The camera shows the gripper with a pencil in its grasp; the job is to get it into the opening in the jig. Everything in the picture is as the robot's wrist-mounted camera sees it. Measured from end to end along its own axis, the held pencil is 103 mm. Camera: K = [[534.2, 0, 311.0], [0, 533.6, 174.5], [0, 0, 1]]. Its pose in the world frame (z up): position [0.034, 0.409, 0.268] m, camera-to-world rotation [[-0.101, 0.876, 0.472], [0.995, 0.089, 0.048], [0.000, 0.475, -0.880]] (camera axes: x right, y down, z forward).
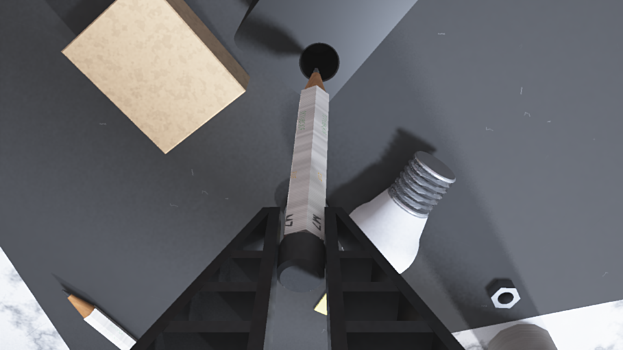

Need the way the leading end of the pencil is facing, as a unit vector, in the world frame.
[-0.16, 0.03, -0.99]
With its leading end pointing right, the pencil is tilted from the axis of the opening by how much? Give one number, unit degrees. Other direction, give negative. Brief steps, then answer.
Leading end at (316, 69)
50 mm back along its center line: (310, 143)
If it were straight, that would be at (317, 120)
The difference has a component of 8.3 px left
At about 3.39 px/mm, that's 8.3 / 3.39 = 2.4 mm
Its tail end leans asin(2.4 / 50) = 3° that way, so its leading end points right
Answer: 3
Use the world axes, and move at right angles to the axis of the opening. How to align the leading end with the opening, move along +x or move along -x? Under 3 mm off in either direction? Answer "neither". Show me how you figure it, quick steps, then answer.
Move right ≈ 1.2 mm, along [-0.14, 0.99, 0.00]
Move farther from the camera ≈ 0.4 mm, along [0.99, 0.14, 0.00]
x: 1.2 × -0.14 + 0.4 × 0.99 = 0.2 mm
Answer: neither
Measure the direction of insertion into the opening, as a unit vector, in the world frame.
[0.00, 0.00, -1.00]
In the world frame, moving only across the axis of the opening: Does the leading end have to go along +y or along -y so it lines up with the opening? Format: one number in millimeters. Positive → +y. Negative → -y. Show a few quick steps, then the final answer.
Move right ≈ 1.2 mm, along [-0.14, 0.99, 0.00]
Move farther from the camera ≈ 0.4 mm, along [0.99, 0.14, 0.00]
y: 1.2 × 0.99 + 0.4 × 0.14 = 1.2 mm
Answer: 1.2
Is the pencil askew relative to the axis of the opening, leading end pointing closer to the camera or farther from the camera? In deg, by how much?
closer, 9°
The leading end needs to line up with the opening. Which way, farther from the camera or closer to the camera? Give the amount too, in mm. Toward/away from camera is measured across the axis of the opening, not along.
farther, 0.4 mm
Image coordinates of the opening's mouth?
(319, 62)
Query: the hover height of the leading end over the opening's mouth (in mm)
9.3 mm
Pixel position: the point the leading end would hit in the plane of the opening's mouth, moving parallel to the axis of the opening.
(316, 62)
